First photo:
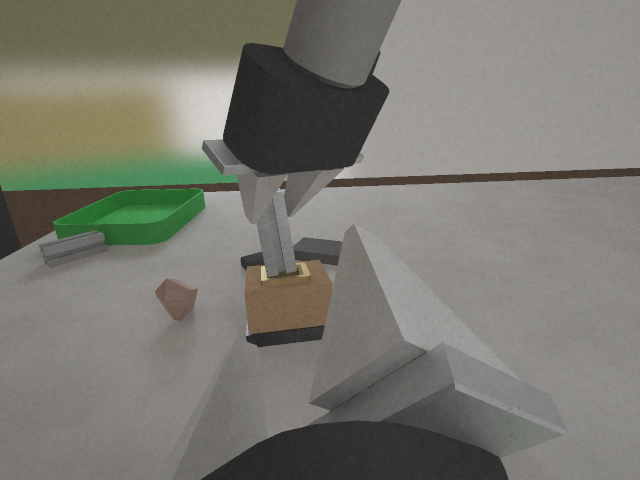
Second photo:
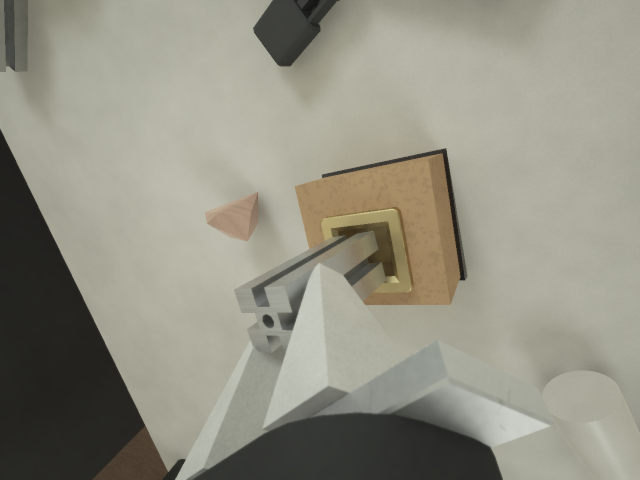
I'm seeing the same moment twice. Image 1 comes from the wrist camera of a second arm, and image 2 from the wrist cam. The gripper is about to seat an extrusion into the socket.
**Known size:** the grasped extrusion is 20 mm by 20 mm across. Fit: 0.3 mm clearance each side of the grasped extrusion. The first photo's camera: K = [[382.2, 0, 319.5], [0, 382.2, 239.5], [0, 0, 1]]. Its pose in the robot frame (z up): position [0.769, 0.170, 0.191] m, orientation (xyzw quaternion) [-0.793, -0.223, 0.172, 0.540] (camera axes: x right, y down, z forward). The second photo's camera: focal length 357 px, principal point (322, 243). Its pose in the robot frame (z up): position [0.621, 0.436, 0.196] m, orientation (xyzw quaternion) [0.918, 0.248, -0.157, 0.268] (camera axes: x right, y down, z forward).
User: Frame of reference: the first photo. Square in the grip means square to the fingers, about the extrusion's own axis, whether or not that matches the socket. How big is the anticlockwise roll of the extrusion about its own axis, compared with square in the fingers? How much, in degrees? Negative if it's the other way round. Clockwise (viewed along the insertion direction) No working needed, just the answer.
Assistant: -31

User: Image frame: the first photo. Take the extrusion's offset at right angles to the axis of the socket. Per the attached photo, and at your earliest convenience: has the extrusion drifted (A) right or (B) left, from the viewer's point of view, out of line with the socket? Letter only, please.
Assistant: B

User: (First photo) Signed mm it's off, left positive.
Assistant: 2 mm

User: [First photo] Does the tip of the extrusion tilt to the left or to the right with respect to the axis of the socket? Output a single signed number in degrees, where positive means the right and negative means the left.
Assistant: +6

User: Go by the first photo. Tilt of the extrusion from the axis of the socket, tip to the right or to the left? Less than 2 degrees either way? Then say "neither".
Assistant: Right
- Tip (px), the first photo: (280, 269)
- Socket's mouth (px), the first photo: (284, 270)
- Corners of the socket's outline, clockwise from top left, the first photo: (269, 268), (297, 265), (300, 273), (269, 276)
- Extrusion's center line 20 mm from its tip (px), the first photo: (275, 242)
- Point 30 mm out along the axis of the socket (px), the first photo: (281, 228)
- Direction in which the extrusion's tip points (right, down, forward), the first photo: [0.15, 0.96, 0.24]
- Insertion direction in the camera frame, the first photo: [0.05, 0.97, 0.23]
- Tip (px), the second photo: (357, 258)
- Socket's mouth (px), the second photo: (364, 254)
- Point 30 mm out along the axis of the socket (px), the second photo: (331, 283)
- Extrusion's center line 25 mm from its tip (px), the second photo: (324, 281)
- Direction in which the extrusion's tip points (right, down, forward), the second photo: [0.54, -0.29, 0.79]
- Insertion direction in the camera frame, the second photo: [0.46, -0.29, 0.84]
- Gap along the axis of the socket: 1 mm
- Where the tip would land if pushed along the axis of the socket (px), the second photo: (358, 257)
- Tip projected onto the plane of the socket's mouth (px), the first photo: (280, 271)
